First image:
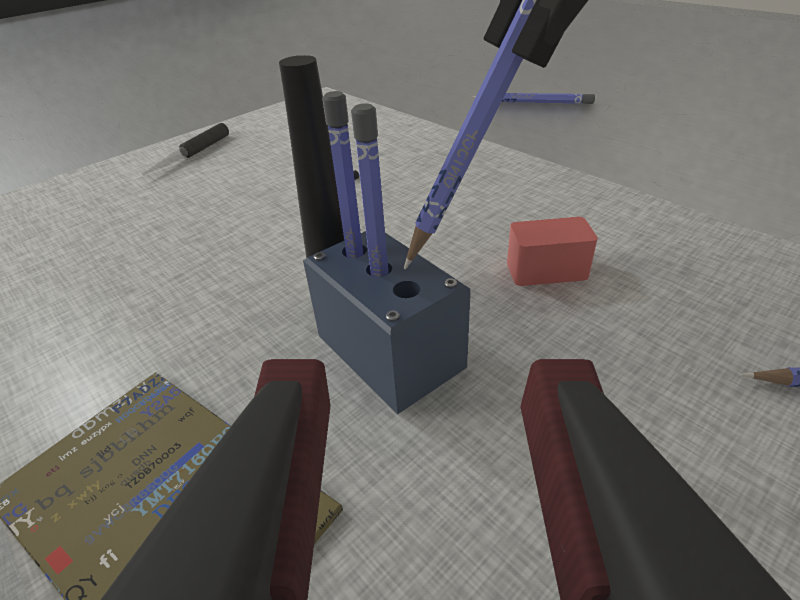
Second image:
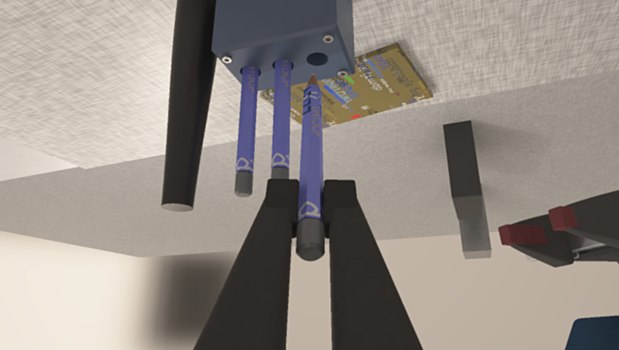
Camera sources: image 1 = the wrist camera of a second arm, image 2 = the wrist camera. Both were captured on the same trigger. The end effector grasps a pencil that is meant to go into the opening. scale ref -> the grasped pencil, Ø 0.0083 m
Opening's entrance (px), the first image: (406, 289)
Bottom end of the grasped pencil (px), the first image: (404, 268)
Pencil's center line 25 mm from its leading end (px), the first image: (433, 211)
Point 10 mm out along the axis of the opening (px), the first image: (405, 268)
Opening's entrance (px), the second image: (317, 59)
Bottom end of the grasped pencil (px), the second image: (313, 73)
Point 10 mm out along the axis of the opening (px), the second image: (317, 76)
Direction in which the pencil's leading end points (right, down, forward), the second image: [0.01, -0.65, 0.76]
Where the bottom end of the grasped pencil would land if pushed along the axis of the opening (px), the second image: (313, 58)
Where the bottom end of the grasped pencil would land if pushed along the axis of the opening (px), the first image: (405, 285)
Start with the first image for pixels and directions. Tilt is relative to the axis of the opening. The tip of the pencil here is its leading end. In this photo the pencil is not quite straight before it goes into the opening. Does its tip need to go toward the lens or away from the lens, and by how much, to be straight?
Away from the lens, 11°
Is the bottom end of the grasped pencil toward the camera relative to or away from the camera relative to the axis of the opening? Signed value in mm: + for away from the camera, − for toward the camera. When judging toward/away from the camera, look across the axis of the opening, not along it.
2
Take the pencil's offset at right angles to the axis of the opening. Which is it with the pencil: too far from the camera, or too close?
Too far from the camera, 2 mm.
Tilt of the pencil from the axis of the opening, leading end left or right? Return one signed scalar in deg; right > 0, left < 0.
-27
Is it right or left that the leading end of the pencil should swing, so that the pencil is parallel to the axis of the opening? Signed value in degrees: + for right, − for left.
27
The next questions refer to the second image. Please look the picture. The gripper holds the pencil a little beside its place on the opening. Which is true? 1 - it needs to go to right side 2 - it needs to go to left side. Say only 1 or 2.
1
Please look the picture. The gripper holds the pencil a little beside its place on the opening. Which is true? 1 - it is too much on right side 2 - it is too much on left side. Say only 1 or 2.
2
